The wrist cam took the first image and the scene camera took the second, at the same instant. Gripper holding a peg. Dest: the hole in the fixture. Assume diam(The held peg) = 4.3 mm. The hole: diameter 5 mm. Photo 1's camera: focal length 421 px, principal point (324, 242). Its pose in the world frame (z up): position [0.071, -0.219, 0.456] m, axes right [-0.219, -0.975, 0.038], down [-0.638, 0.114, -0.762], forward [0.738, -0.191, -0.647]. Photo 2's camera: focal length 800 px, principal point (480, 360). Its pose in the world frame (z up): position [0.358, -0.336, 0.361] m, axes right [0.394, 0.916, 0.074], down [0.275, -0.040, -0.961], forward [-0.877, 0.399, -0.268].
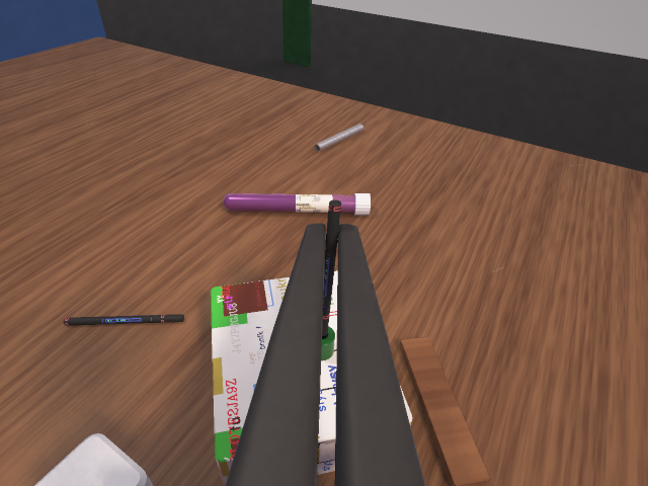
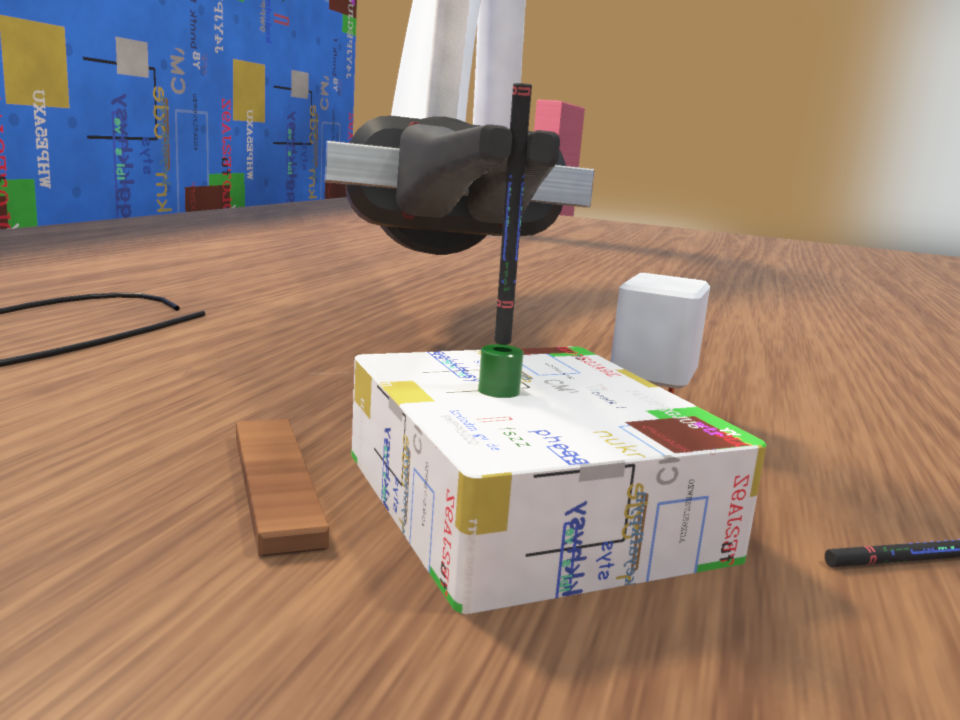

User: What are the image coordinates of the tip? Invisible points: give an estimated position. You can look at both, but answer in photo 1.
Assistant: (322, 332)
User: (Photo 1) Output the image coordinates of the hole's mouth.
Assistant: (322, 334)
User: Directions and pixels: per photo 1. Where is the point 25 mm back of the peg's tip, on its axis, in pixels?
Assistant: (327, 287)
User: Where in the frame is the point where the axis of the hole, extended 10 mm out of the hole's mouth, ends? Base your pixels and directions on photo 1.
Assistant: (323, 319)
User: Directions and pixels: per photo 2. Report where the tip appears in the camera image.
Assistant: (502, 342)
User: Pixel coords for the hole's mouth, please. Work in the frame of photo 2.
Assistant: (502, 349)
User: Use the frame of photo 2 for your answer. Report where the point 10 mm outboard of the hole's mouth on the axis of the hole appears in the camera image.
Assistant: (505, 311)
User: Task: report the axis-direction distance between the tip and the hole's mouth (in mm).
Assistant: 1.8 mm
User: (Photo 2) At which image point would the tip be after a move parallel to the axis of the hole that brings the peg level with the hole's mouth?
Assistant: (502, 348)
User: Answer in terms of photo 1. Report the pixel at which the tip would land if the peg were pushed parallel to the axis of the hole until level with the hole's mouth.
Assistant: (322, 335)
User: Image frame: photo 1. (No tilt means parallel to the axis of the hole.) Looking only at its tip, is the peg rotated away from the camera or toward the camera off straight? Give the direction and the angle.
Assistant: Toward the camera, 6°
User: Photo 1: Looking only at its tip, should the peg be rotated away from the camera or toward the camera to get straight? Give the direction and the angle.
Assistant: Away from the camera, 6°
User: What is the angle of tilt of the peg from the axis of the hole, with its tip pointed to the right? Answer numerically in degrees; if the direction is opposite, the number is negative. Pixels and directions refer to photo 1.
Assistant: -2
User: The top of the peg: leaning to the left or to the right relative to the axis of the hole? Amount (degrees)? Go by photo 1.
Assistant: Right, 2°
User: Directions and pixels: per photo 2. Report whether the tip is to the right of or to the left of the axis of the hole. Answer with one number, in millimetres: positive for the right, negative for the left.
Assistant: -0.1
